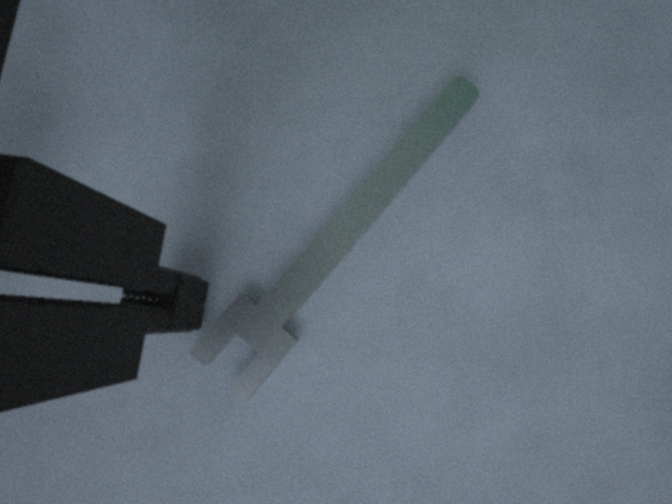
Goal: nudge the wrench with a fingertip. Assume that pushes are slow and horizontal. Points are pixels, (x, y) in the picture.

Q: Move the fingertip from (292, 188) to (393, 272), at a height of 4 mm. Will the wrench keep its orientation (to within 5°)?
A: No
